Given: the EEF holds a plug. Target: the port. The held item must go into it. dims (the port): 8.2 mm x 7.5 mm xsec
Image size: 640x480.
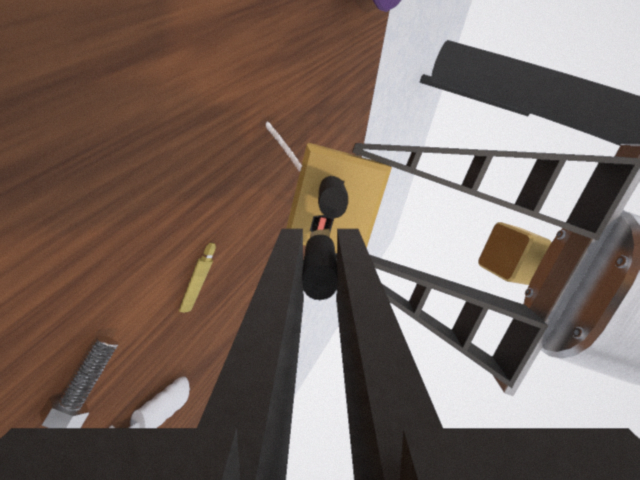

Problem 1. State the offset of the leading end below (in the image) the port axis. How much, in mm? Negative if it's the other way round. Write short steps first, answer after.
Leading end at (320, 239), port at (321, 225)
Gap along the axis ≈ 16.0 mm
Pushed straight in, it lands at (320, 229)
Its miss has a component of 3.2 px toward the bottom of the picture
Scale that way ≈ 2.3 px/mm
Offset = 3.2 / 2.3 = 1.4 mm
Final answer: 1.4

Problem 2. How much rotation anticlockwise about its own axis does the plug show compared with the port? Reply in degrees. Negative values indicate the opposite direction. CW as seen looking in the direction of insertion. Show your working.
Across its leading end, its midline runs from (310, 240) to (330, 239)
Matched to the port, that would run from (311, 237) to (329, 242)
So it's rolled about 18° anticlockwise
Final answer: 18

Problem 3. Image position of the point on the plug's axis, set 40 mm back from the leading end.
(319, 280)

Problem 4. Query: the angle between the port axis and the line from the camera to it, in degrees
14 deg

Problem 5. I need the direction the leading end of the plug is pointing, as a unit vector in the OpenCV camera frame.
[0.00, -0.28, 0.96]

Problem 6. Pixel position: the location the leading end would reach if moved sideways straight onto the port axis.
(321, 236)
